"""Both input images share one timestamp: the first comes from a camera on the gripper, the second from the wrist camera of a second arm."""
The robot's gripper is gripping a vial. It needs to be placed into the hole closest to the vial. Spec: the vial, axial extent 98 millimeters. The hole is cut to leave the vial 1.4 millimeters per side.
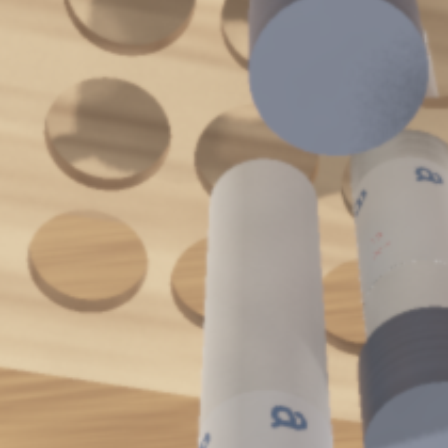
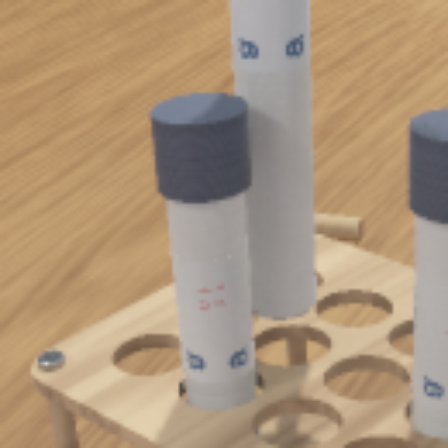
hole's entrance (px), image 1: [256, 160]
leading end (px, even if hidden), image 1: [263, 203]
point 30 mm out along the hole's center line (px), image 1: [257, 287]
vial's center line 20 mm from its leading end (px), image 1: [264, 290]
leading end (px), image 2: [282, 304]
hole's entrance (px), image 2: [290, 344]
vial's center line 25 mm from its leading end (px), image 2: [276, 184]
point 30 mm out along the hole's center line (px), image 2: [284, 204]
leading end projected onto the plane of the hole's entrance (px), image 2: [284, 345]
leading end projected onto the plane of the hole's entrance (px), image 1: [263, 167]
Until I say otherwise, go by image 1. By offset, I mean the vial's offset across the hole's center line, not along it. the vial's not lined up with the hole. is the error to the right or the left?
to the right
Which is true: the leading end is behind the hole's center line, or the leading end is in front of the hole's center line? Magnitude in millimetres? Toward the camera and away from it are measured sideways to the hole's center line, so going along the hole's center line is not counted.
1.0 mm behind
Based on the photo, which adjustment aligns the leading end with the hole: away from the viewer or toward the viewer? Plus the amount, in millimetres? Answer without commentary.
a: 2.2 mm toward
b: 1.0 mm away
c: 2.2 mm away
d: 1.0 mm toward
d
